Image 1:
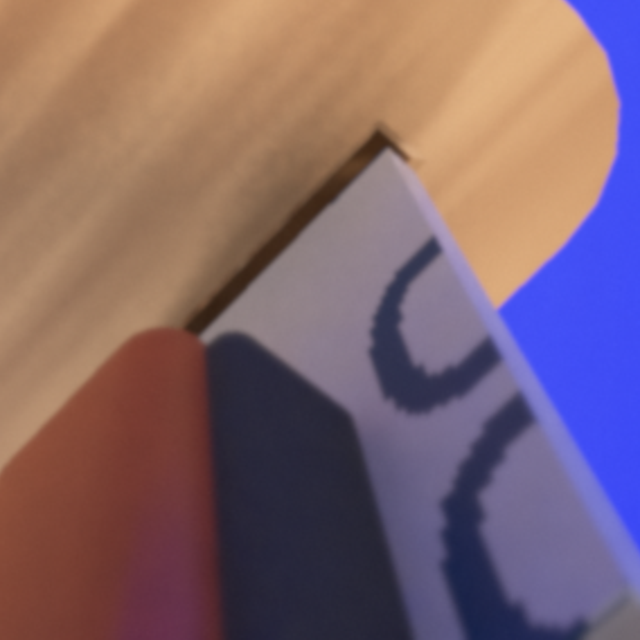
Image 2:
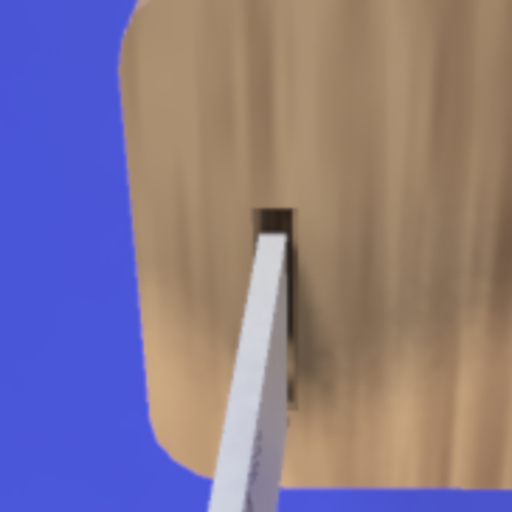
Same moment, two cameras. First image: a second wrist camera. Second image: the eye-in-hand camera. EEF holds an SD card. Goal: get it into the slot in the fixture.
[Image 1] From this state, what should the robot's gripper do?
It's lined up and straight, so guide it straight in.
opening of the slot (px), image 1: (246, 299)
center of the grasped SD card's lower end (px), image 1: (248, 310)
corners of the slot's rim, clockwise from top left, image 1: (379, 131), (413, 161), (123, 453), (88, 429)
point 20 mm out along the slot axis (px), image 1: (282, 544)
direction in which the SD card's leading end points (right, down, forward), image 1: [-0.08, -0.31, 0.95]
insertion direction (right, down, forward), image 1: [-0.08, -0.31, 0.95]
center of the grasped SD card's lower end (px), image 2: (274, 333)
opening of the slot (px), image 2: (276, 315)
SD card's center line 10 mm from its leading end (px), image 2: (255, 461)
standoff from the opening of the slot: 1.5 mm
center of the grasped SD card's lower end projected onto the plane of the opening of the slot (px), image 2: (277, 316)
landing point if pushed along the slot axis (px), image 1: (246, 297)
